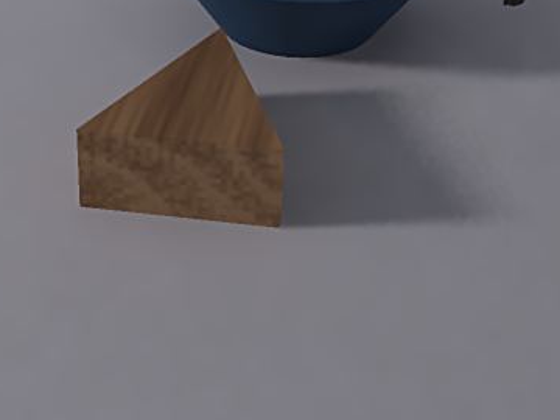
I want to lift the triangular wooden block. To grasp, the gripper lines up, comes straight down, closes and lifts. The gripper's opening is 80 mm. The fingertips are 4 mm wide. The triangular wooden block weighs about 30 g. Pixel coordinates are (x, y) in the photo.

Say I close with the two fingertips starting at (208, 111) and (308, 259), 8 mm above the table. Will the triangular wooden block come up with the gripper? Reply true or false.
false
